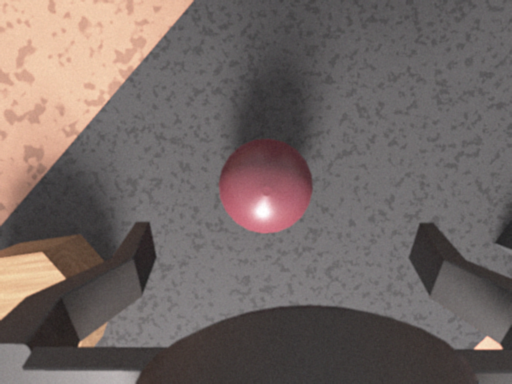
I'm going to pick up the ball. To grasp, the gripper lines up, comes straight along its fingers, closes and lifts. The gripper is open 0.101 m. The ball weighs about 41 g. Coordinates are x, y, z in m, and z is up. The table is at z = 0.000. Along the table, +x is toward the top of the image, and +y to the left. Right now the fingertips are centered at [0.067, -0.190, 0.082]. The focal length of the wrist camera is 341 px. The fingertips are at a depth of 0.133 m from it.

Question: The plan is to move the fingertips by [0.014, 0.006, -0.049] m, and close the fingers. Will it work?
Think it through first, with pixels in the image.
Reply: Open fingertips: [169, 191] and [361, 191]
Their height above the table: 0.032 m
Way in: clear.
The fingers overlap it by 0.018 m from their tips.
Width at the pads: 0.047 m
Once gripped, the pads press on it about 15° from head-on.
Weight: about 41 g
Center of mass: [265, 186]
The pads can hold that.
Answer: Yes.
